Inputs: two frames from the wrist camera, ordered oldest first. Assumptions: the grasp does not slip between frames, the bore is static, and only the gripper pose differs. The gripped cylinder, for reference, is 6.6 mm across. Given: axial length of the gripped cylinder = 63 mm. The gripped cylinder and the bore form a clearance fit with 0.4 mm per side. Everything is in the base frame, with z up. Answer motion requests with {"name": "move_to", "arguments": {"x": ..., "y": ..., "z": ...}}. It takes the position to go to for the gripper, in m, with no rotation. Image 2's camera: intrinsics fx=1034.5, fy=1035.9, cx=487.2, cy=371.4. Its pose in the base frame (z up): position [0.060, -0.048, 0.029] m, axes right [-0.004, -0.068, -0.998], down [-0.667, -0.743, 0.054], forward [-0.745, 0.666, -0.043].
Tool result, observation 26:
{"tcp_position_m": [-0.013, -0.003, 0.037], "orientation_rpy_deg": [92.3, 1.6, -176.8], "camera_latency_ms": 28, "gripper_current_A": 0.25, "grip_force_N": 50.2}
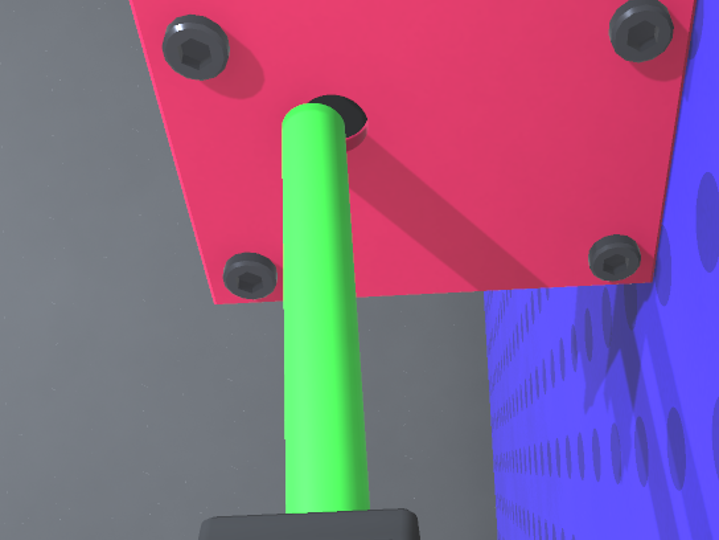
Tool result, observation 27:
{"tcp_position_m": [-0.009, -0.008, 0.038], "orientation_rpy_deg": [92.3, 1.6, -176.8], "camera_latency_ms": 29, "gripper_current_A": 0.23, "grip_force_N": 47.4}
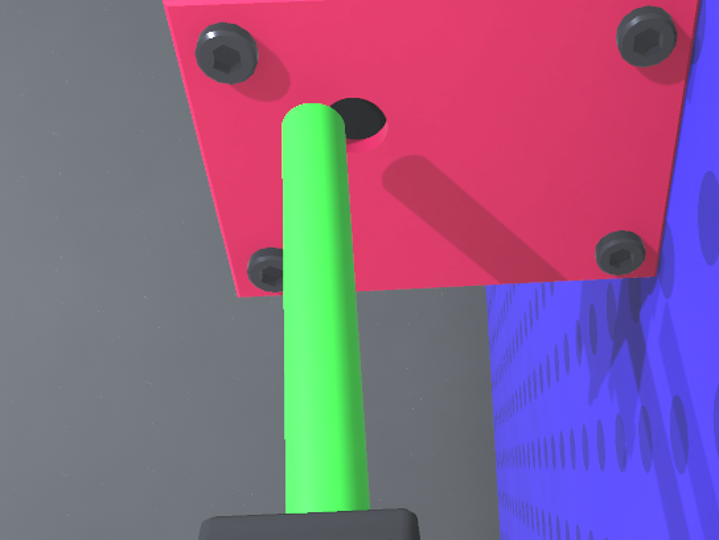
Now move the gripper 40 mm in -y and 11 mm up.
{"name": "move_to", "arguments": {"x": -0.009, "y": -0.048, "z": 0.049}}

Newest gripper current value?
0.23 A

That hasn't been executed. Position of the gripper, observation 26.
[-0.013, -0.003, 0.037]
